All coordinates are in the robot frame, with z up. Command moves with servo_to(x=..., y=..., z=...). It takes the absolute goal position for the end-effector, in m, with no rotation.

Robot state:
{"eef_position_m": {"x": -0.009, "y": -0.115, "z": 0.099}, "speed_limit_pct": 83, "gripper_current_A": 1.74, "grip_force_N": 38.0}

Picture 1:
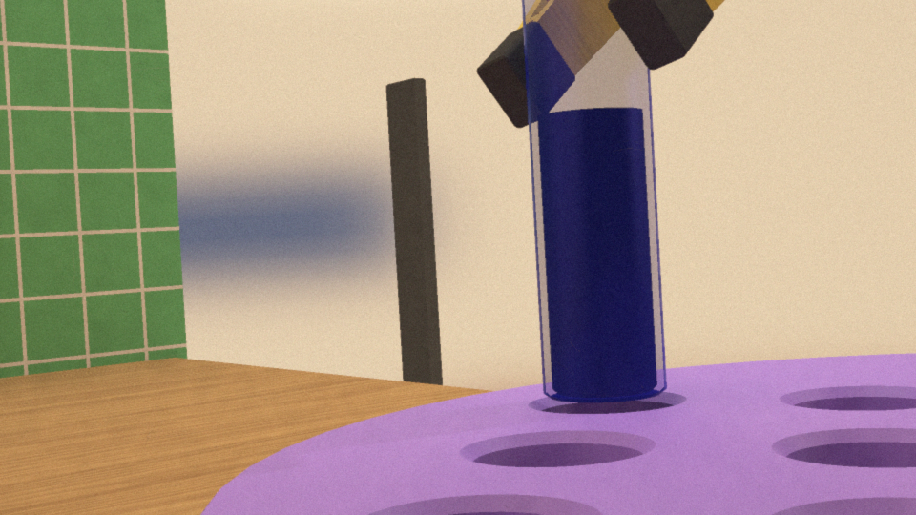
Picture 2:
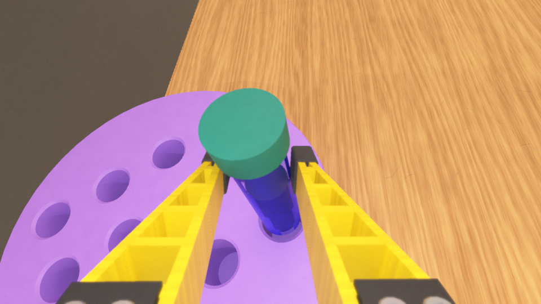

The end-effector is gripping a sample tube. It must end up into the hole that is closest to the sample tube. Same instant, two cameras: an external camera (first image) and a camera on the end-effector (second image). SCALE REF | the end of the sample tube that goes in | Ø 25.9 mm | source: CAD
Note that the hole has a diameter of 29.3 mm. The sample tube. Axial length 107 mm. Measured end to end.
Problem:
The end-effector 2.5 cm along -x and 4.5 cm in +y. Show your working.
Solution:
Now at {"x": -0.009, "y": -0.115, "z": 0.099}
Move by {"x": -0.025, "y": 0.045, "z": 0.000}
x: -0.009 - 0.025 = -0.034
y: -0.115 + 0.045 = -0.070
z: 0.099 + 0.000 = 0.099
=> servo_to(x=-0.034, y=-0.070, z=0.099)

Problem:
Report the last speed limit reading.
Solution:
83%
